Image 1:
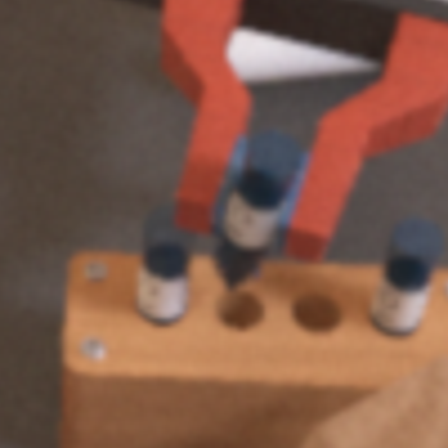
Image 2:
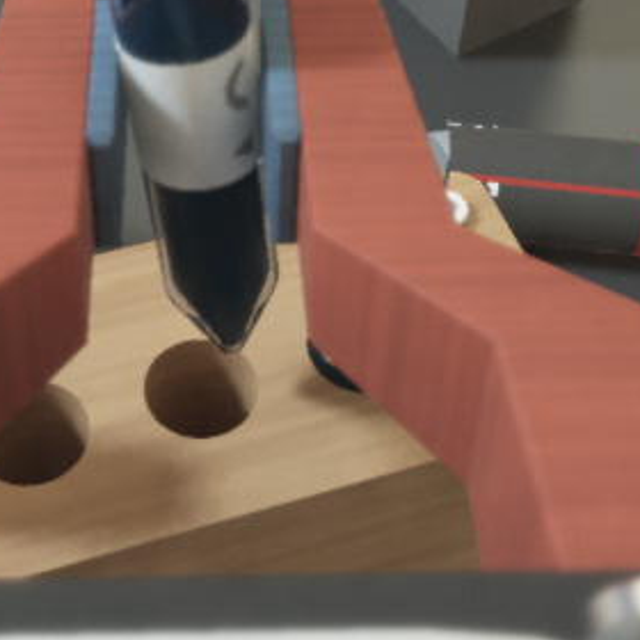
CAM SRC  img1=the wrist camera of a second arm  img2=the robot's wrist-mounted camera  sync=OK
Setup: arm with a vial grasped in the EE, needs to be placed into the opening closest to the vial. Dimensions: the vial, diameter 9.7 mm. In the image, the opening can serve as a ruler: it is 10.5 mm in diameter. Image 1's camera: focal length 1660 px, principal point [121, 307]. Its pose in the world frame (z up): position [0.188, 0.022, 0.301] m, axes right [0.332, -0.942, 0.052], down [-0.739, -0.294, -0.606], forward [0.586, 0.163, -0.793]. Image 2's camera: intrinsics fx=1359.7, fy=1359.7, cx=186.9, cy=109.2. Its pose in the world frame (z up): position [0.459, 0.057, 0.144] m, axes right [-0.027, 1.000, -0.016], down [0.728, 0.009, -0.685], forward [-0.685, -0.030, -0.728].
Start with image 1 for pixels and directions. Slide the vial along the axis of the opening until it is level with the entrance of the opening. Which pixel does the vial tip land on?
[226, 306]
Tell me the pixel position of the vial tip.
[229, 285]
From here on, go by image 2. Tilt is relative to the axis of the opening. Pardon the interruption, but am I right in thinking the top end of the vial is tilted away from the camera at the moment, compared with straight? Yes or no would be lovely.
Yes
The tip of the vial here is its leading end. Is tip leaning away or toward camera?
toward
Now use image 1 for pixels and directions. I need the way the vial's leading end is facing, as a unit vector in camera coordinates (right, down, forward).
[-0.12, 0.48, 0.87]
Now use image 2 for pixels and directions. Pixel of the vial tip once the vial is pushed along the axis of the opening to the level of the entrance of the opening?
[231, 386]
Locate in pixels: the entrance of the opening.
[200, 387]
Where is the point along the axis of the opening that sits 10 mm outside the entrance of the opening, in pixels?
[199, 324]
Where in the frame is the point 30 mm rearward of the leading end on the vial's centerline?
[190, 76]
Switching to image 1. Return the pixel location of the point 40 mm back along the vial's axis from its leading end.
[268, 174]
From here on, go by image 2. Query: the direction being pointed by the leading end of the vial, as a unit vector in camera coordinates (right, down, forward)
[0.12, 0.76, 0.64]
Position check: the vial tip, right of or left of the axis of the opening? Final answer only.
Right
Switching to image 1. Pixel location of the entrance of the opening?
[239, 309]
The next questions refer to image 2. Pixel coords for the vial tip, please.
[231, 343]
